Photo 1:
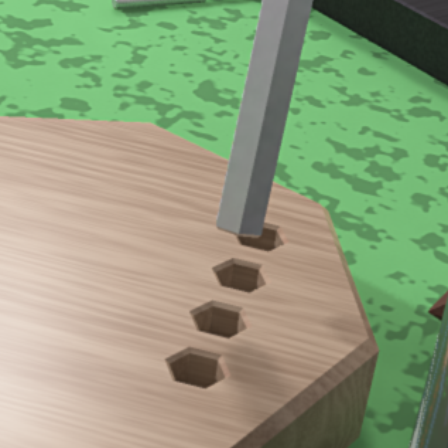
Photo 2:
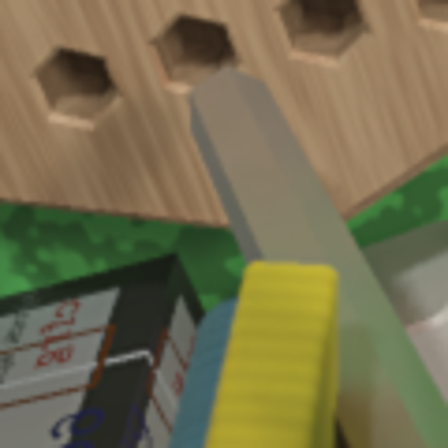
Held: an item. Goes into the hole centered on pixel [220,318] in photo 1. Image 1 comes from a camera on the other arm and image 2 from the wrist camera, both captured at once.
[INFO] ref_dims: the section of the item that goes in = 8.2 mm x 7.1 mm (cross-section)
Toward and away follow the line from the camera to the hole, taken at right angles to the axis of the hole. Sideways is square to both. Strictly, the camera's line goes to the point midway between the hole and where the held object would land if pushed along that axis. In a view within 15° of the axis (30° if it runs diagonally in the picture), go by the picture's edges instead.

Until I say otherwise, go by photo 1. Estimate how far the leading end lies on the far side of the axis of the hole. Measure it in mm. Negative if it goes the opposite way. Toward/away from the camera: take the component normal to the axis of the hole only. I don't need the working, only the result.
5.5
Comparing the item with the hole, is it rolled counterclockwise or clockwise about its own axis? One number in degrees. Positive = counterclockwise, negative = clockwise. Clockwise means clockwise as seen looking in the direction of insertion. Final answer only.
-19
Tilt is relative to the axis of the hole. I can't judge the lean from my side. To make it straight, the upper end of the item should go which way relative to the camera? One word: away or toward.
toward
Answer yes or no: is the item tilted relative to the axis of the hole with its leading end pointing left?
Yes
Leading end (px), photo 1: (237, 231)
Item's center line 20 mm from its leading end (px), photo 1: (265, 103)
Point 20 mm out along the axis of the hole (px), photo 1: (235, 210)
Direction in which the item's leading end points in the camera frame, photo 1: [-0.21, 0.93, 0.29]
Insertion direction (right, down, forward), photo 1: [-0.13, 0.79, 0.60]
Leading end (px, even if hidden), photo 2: (226, 104)
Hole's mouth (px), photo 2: (195, 56)
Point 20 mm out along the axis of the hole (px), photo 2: (158, 158)
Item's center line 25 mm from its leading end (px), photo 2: (286, 225)
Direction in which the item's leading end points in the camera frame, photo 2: [-0.31, -0.45, 0.84]
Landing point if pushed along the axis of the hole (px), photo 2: (246, 41)
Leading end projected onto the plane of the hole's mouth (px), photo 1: (228, 299)
